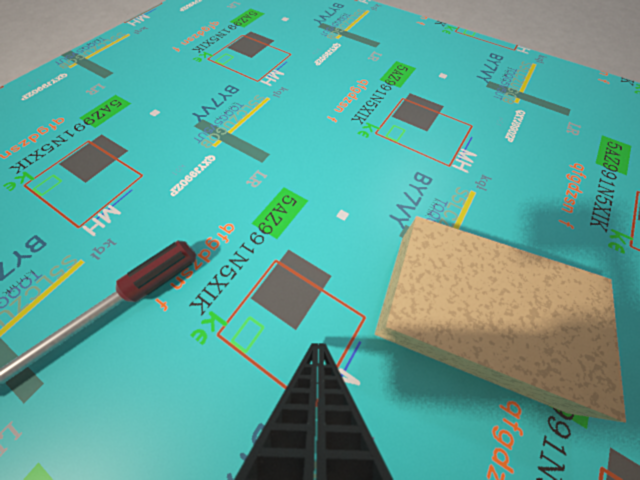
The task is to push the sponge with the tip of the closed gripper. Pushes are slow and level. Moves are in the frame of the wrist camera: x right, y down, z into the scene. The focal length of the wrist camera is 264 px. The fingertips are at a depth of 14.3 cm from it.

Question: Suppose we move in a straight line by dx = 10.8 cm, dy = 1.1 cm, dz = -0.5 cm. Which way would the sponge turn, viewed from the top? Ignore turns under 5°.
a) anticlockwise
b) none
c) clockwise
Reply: a
